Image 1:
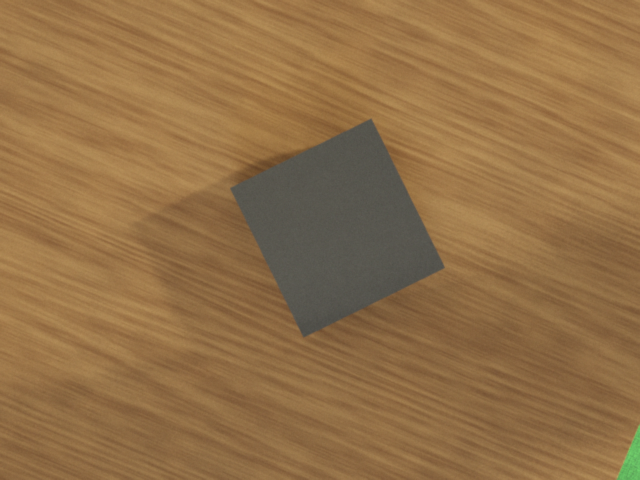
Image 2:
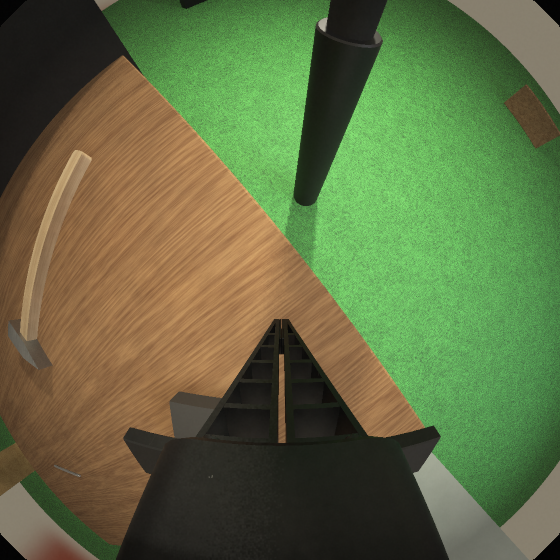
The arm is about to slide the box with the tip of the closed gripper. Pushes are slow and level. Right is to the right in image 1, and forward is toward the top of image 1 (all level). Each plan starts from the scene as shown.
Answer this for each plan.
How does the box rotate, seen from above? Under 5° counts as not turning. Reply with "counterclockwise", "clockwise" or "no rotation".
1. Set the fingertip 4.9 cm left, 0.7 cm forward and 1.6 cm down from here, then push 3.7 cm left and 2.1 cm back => clockwise
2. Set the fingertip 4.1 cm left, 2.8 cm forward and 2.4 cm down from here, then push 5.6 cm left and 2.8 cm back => clockwise
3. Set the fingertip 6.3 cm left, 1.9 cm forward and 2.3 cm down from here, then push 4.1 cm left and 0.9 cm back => no rotation
